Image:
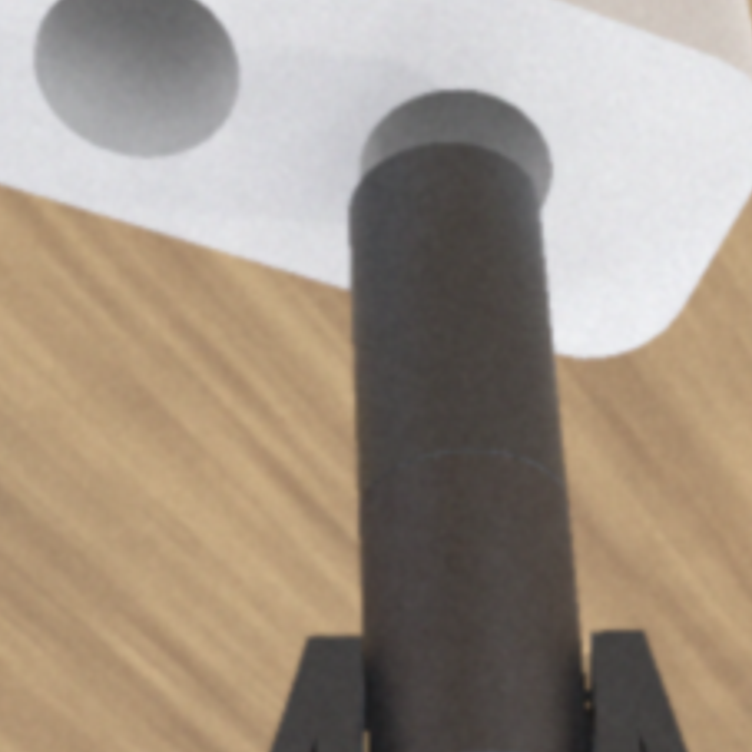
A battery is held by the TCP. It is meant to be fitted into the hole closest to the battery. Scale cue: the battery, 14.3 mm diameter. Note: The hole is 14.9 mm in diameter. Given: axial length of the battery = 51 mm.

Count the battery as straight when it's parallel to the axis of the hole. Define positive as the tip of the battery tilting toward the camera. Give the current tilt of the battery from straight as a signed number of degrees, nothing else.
11

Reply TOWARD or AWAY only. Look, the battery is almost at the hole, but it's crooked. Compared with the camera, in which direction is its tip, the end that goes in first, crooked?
TOWARD

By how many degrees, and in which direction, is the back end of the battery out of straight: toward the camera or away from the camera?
11°, away from the camera

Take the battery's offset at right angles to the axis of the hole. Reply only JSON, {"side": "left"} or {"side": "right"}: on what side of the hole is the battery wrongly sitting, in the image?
{"side": "left"}

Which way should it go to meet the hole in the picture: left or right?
Right

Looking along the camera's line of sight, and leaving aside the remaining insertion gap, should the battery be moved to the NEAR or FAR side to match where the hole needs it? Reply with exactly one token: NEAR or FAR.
FAR

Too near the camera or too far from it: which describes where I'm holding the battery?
Too near the camera.
